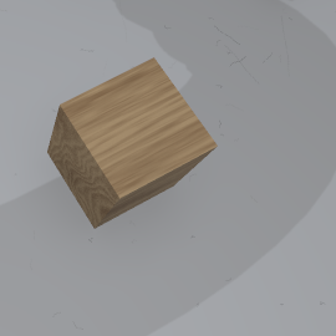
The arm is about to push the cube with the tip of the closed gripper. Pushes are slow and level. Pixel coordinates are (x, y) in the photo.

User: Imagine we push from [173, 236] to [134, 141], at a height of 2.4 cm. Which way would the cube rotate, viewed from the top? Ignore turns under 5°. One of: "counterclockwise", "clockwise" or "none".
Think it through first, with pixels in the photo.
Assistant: In the photo, it goes mostly up.
The center of mass is at [122, 149]. Projected to the push's height, it's at [119, 153].
The push's line passes right of the center of mass.
Pushing up, right of the center of mass, turns it counterclockwise.
Answer: counterclockwise
